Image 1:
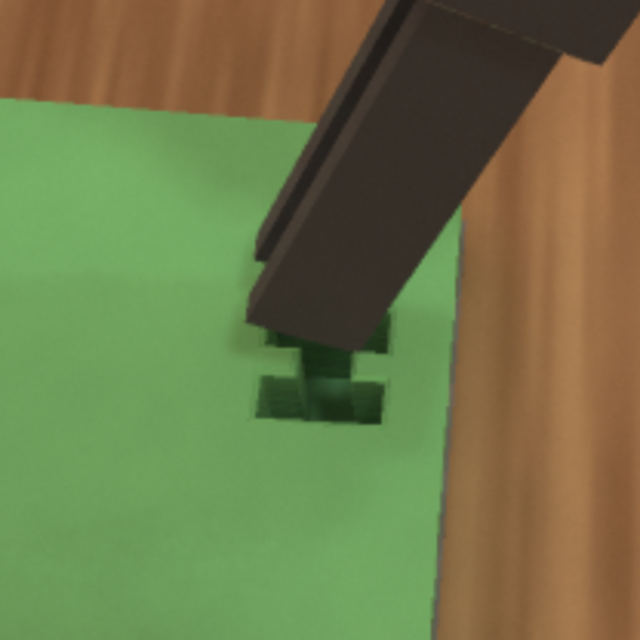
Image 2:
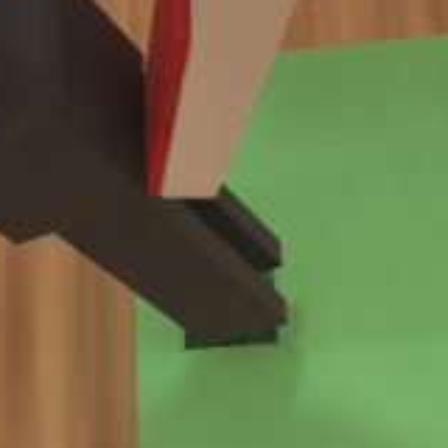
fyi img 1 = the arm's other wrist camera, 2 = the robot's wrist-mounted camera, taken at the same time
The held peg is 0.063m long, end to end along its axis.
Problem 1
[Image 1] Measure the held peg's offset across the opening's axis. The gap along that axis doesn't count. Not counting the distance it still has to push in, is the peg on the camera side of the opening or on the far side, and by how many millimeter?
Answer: On the far side, 4.0 mm.
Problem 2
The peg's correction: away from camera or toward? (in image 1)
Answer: Toward the camera.
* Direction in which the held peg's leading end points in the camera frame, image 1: [-0.50, 0.57, 0.65]
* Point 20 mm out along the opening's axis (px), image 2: (228, 203)
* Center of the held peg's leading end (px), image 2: (244, 295)
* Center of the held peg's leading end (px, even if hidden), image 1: (304, 297)
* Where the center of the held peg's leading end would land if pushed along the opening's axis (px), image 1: (309, 326)
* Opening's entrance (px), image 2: (229, 306)
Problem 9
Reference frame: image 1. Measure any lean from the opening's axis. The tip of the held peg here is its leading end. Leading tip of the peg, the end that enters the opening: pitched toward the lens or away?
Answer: Toward the lens
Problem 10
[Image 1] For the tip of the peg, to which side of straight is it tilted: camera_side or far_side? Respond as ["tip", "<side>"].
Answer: ["tip", "camera_side"]
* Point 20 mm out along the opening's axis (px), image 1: (311, 274)
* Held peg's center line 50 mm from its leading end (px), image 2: (51, 127)
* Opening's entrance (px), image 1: (324, 362)
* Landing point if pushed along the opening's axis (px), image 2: (244, 328)
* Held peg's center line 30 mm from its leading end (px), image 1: (432, 89)
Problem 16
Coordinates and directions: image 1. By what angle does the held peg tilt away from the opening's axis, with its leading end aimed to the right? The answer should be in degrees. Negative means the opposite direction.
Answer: -25
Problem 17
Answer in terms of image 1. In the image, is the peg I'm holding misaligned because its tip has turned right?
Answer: No
